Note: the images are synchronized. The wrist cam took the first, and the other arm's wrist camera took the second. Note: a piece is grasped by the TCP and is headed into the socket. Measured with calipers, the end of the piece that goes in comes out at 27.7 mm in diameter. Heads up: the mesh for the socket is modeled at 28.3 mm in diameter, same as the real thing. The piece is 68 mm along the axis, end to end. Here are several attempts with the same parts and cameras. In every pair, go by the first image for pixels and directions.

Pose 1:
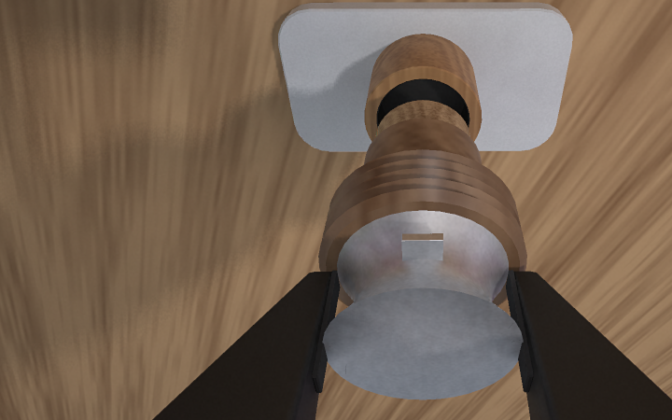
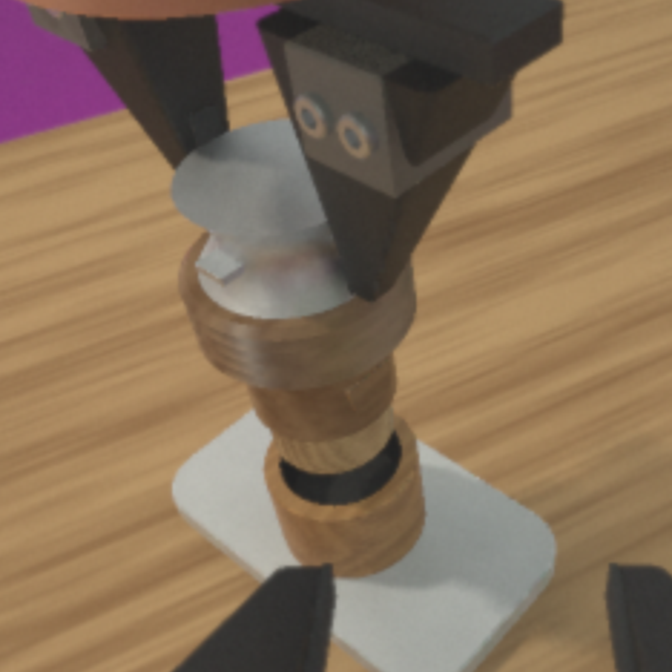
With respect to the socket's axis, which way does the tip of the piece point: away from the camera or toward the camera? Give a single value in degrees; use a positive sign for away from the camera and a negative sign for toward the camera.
0
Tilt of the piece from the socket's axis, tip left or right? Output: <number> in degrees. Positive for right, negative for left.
0
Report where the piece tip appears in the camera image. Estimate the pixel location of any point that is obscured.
(423, 139)
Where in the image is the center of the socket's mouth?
(423, 121)
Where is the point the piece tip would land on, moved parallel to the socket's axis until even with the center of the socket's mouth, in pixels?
(423, 121)
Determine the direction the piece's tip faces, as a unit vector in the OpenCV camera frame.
[-0.01, -0.62, 0.78]
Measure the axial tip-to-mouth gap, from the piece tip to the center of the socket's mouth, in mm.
10.1 mm

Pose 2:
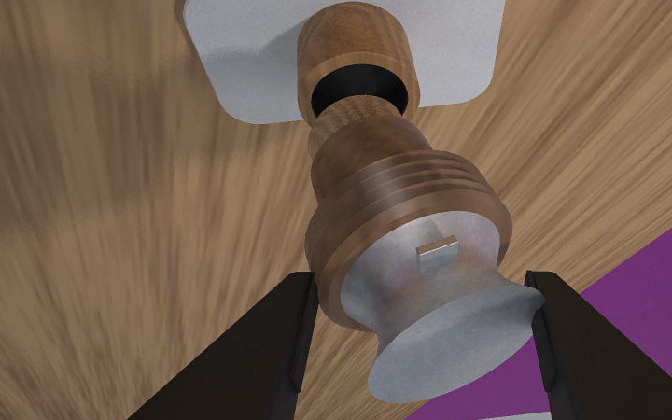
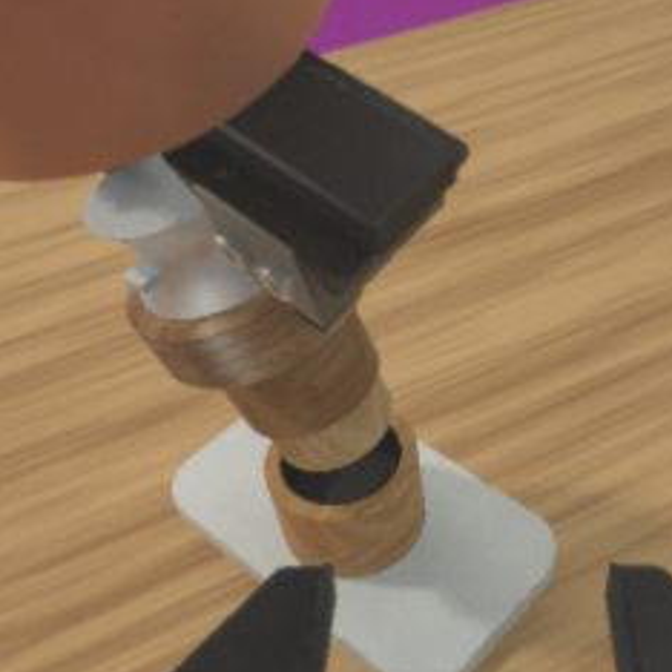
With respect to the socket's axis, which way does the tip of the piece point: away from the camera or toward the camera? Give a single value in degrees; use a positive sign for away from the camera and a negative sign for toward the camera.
+9
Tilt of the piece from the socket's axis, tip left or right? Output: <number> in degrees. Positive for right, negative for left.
-13
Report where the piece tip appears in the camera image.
(356, 135)
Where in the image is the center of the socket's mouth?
(360, 102)
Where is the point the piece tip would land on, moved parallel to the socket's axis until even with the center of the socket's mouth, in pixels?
(352, 102)
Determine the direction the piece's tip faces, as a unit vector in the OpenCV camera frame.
[-0.39, -0.63, 0.67]
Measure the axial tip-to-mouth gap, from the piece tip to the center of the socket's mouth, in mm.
13.7 mm

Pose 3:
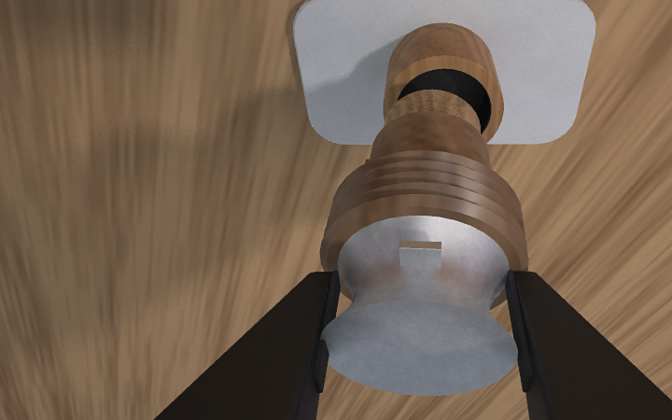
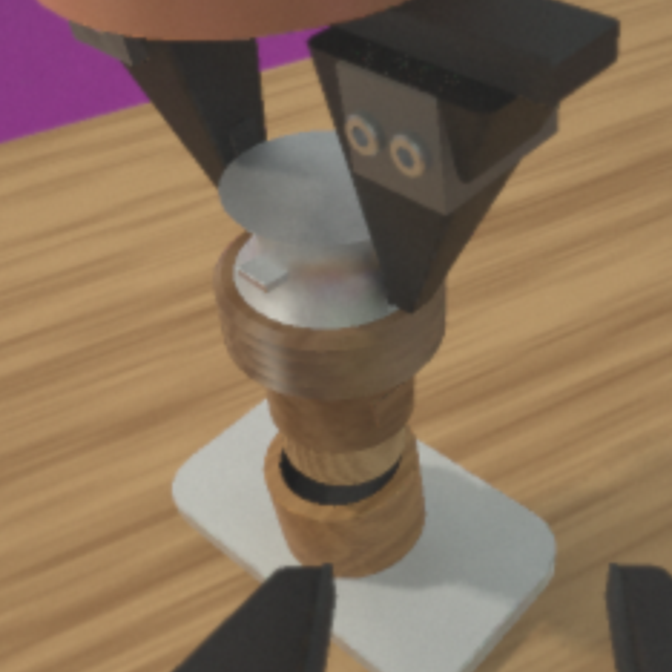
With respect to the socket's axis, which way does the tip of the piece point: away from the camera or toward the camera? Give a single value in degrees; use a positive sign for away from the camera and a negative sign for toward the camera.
-4
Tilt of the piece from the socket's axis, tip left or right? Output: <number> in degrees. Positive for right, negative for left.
+3
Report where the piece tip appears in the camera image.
(432, 128)
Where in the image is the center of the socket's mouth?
(443, 112)
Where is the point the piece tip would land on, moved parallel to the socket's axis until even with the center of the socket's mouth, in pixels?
(431, 112)
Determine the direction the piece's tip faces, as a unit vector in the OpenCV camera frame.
[0.05, -0.68, 0.73]
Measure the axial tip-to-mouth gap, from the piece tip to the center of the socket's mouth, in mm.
8.5 mm

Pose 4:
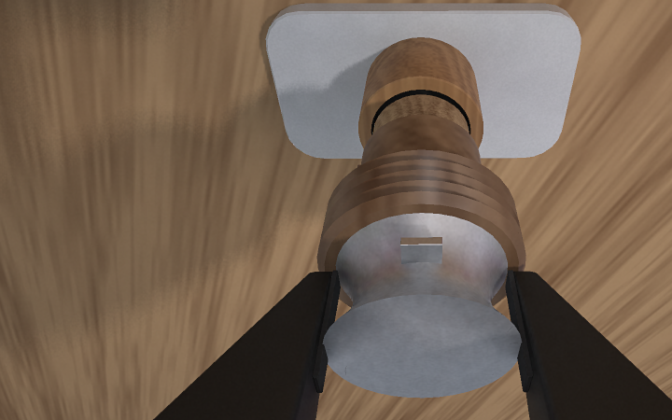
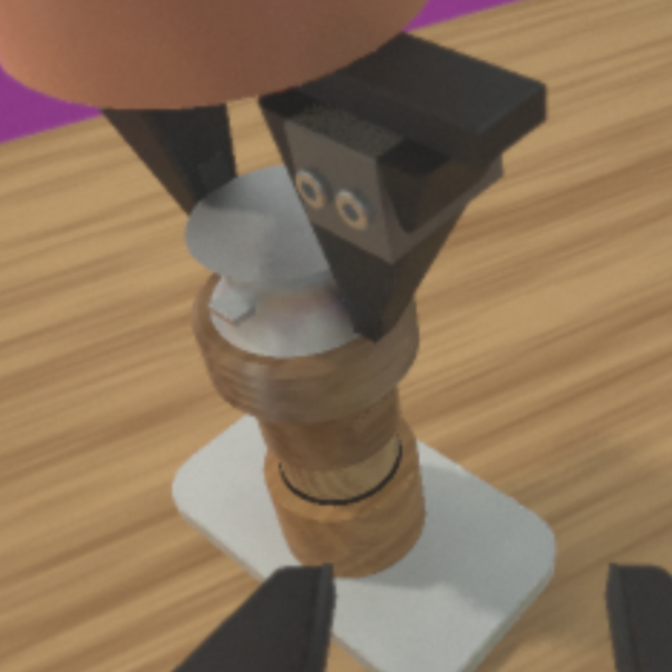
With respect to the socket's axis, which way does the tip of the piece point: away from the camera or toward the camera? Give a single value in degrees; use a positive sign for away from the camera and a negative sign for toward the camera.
0
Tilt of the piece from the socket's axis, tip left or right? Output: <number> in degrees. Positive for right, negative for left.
0
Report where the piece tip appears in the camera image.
(421, 133)
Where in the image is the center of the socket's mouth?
(421, 133)
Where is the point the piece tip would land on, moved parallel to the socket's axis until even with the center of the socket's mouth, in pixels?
(421, 133)
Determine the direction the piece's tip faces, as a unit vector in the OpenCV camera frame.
[-0.01, -0.65, 0.76]
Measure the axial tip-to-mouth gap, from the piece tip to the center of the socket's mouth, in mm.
0.2 mm

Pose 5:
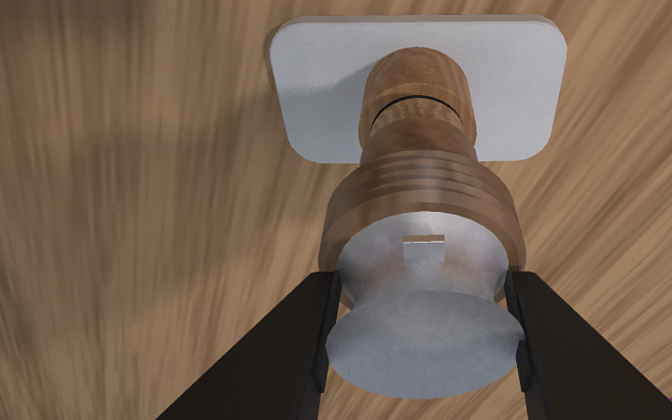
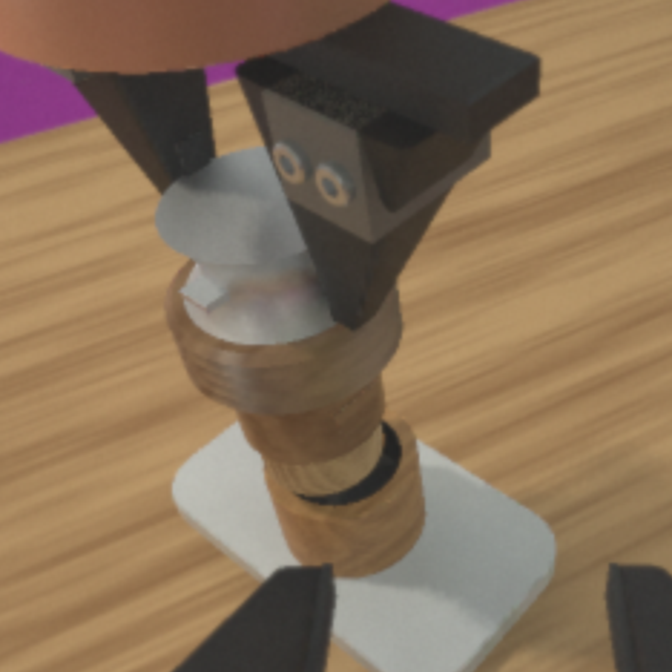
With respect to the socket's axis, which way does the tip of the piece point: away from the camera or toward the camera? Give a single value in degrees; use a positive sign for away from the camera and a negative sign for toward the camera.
0
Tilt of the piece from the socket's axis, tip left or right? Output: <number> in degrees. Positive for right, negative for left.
-1
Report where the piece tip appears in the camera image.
(417, 137)
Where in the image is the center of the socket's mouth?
(417, 136)
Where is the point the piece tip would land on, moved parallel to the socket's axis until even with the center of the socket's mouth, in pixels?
(417, 125)
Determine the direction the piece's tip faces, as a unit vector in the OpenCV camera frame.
[-0.04, -0.63, 0.77]
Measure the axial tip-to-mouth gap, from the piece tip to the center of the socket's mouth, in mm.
6.3 mm
